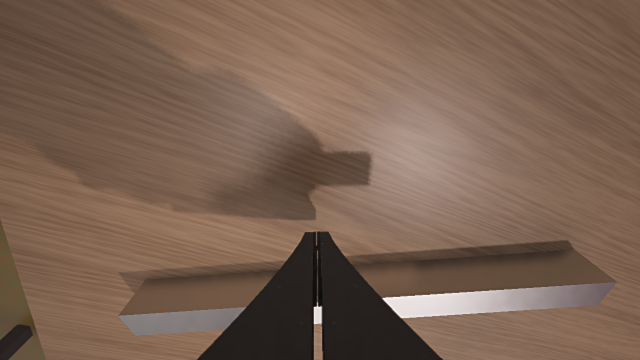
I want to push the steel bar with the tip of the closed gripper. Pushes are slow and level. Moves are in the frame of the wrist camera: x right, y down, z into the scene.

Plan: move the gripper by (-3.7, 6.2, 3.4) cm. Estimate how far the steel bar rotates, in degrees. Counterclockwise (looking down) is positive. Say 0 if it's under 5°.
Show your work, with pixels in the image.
The push goes from (316, 236) to (256, 324).
In the image, it goes mostly down.
The center of mass is at (358, 291).
The push's line passes left of the center of mass.
Pushing down, left of the center of mass, turns it counterclockwise.
Answer: 17

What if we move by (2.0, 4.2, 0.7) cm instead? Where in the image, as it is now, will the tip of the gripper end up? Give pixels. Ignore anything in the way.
(357, 318)

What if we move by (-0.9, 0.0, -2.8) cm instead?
(287, 256)

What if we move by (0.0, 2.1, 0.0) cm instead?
(316, 282)

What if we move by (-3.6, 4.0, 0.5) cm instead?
(242, 315)
